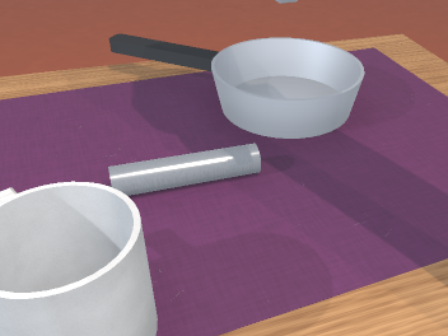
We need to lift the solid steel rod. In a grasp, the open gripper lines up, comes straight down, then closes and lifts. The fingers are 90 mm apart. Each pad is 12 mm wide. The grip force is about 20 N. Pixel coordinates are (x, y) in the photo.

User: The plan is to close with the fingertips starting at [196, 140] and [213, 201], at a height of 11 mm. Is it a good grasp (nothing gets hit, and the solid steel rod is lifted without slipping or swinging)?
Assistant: Yes.
